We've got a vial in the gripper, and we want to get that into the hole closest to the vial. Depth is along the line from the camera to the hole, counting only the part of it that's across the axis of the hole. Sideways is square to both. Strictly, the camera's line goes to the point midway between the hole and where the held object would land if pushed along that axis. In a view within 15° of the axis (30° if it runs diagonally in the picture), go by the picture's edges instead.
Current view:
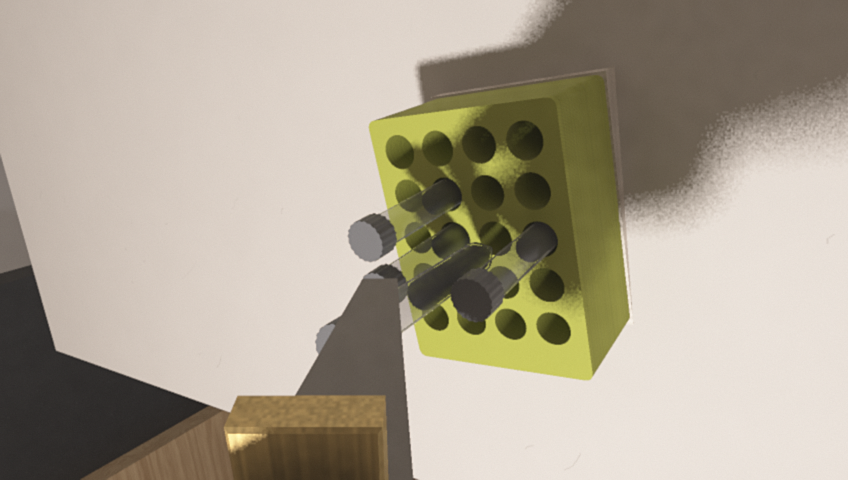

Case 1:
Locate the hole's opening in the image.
(495, 238)
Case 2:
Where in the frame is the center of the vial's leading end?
(489, 249)
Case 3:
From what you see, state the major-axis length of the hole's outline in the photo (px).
37 px
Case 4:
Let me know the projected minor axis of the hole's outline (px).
30 px
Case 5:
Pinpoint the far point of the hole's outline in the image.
(483, 248)
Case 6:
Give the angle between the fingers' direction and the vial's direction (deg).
31 deg
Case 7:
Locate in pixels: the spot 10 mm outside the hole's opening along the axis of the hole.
(483, 248)
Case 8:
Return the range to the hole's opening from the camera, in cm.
24.2 cm
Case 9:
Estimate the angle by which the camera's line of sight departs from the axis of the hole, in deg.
35 deg
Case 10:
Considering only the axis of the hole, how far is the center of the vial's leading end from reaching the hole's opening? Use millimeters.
6 mm
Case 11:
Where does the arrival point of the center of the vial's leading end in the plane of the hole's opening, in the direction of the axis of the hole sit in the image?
(495, 244)
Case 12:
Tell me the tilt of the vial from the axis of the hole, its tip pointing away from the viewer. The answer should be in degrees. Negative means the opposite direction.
7
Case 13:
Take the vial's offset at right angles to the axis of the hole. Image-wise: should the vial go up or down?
Up
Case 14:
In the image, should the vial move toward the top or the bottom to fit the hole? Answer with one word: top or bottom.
top
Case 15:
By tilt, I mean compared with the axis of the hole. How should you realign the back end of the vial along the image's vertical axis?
Tilt it down
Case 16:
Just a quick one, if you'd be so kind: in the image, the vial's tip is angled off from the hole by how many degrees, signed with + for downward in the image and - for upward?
+2°
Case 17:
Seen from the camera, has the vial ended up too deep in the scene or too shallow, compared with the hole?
Too deep
